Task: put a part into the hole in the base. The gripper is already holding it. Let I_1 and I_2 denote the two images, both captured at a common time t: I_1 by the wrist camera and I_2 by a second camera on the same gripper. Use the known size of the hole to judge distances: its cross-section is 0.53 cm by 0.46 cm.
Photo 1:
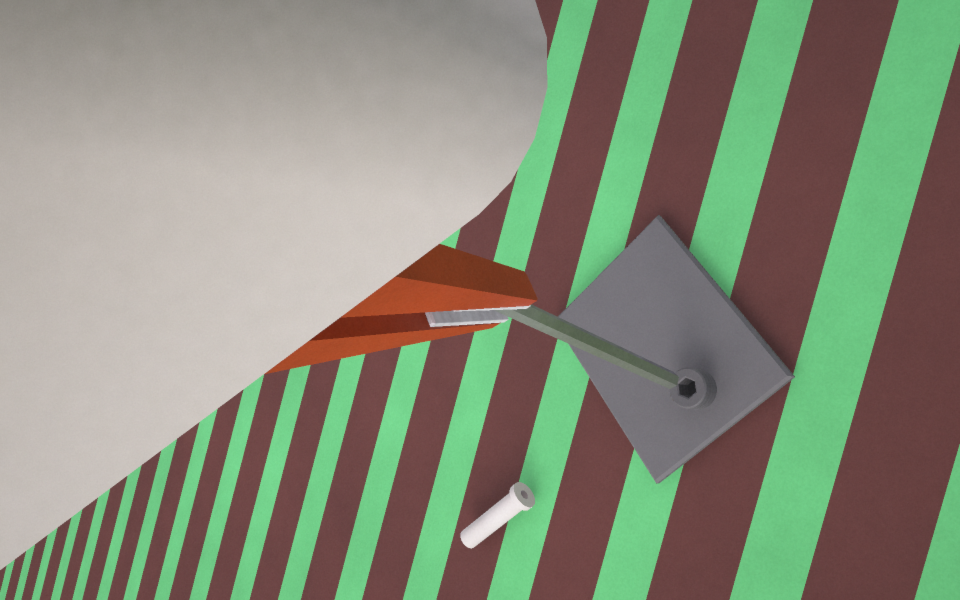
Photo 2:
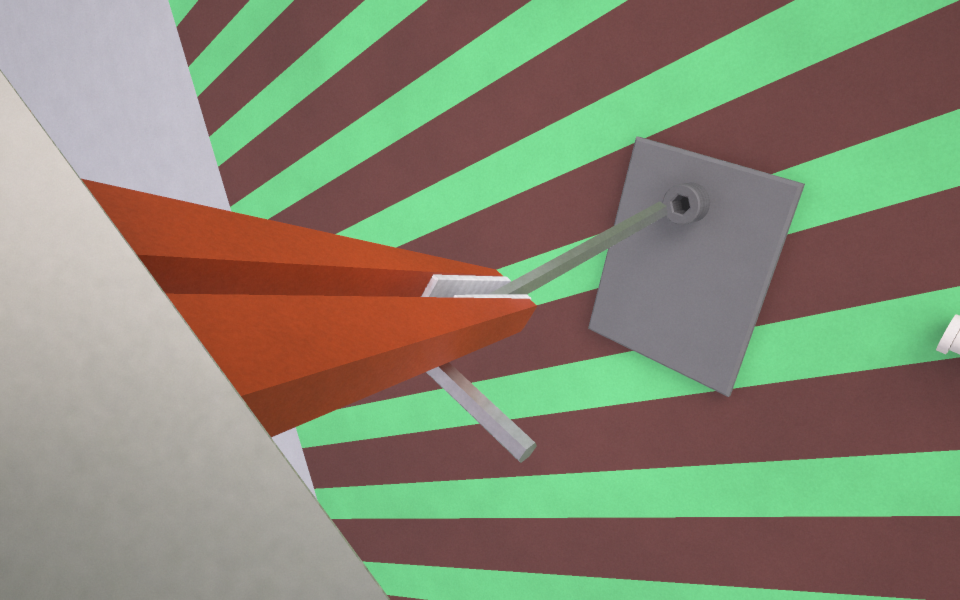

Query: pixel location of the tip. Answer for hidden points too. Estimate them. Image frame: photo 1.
(672, 380)

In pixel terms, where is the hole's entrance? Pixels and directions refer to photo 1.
(686, 387)

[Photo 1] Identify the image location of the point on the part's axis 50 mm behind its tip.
(533, 316)

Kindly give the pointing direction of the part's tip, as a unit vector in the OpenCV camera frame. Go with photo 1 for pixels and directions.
[0.74, 0.34, 0.58]

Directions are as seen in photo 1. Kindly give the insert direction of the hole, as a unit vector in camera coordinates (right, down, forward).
[0.68, 0.16, 0.71]

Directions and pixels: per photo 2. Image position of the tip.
(661, 209)

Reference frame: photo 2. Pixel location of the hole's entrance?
(680, 204)

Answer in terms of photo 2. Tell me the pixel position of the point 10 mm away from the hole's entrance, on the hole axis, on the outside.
(661, 208)

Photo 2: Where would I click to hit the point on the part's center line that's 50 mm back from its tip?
(530, 281)

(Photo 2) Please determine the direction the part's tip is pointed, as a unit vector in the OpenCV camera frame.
[0.70, -0.38, 0.60]

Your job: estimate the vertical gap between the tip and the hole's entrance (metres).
0.0082 m

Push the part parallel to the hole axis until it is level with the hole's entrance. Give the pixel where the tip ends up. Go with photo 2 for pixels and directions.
(676, 206)

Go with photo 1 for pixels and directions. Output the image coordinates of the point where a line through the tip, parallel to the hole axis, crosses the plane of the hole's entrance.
(687, 383)

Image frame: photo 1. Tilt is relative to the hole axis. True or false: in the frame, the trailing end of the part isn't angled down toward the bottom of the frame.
True

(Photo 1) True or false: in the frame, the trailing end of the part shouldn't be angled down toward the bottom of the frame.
False

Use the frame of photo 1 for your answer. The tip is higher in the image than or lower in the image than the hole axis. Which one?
Higher

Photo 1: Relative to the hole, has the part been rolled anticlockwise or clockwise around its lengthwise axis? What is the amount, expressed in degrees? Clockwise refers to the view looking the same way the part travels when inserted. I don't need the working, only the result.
Clockwise, 15°

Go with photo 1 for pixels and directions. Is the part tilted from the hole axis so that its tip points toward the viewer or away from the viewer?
Toward
